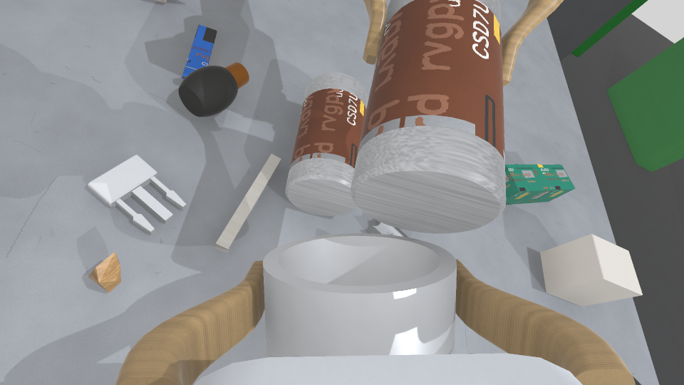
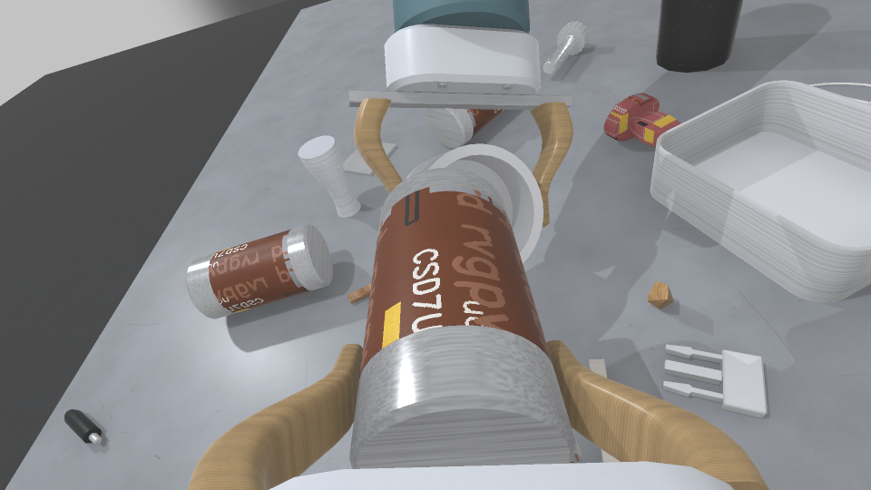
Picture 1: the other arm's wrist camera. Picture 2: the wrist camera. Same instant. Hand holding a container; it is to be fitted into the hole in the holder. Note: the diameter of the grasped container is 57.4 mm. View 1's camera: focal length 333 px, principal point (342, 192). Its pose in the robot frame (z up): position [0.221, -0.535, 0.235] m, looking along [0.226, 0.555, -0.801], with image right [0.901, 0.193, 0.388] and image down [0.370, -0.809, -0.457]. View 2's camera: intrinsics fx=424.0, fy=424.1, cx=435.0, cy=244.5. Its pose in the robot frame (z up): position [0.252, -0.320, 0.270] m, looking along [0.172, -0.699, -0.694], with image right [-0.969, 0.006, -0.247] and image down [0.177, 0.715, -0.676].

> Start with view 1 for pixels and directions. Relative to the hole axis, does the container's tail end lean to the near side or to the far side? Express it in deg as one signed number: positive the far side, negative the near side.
34
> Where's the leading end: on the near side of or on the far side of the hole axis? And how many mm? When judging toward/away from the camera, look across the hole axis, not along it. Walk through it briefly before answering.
View 1: leading end at (423, 207), hole at (358, 255)
View 2: leading end at (443, 222), hole at (480, 214)
Let g be the gap along the axis, d the offset away from view 1's camera, and s the offset to the right in view 1
s ≈ 24.4 mm
In view 1 it looks 18.1 mm out along the axis: 0.96 g + 0.29 d - 0.03 s = 18.1
In view 2 it looks 4.6 mm across the axis (down is positive): 1.0 d - 0.07 s = 4.6
Solving: g = 17.7 mm, d = 6.3 mm
So: 6.3 mm to the far side
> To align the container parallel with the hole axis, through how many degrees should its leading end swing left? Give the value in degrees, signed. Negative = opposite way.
-7
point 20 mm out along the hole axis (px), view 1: (357, 203)
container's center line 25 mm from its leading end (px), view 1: (428, 153)
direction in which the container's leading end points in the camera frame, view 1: [-0.19, 0.88, -0.43]
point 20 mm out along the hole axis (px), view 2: (496, 215)
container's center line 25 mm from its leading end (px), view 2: (446, 257)
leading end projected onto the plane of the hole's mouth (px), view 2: (433, 220)
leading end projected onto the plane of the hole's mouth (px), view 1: (422, 252)
